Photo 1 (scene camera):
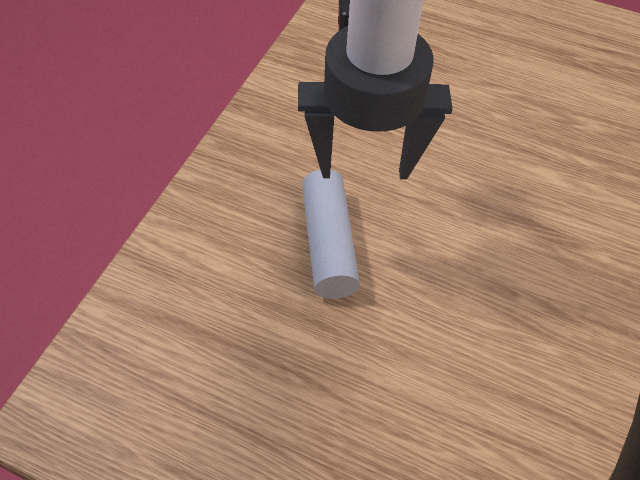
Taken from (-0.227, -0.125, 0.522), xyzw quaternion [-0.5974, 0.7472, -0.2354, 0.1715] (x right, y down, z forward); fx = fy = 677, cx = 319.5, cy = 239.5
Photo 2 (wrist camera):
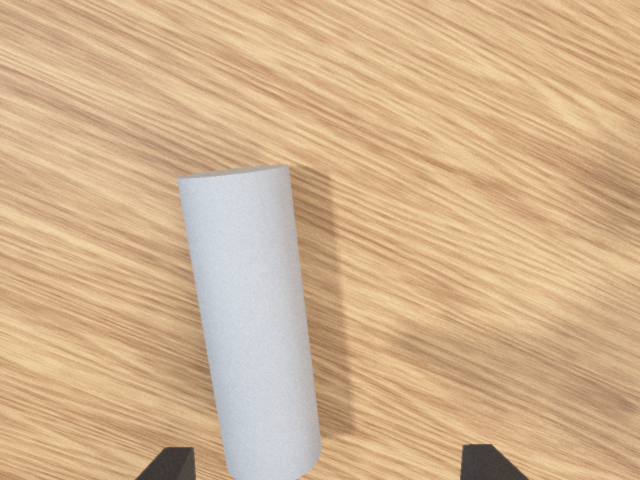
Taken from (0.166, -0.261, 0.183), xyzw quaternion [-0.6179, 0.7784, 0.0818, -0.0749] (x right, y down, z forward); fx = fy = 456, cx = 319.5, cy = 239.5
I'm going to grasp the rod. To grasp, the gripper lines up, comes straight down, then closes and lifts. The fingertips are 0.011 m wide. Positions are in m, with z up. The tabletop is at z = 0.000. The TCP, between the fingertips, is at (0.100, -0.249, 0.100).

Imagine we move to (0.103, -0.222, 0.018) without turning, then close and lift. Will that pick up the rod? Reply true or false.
true
